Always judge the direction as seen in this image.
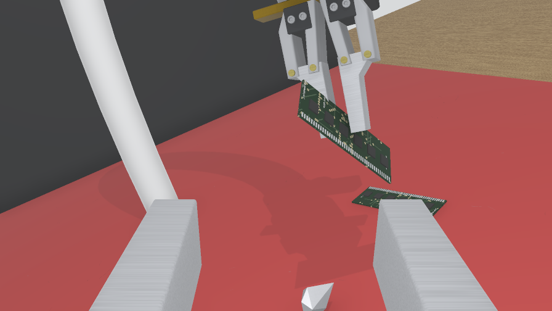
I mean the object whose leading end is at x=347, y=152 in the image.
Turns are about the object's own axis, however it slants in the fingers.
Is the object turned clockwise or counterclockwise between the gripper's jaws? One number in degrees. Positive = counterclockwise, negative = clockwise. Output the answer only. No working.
24.0
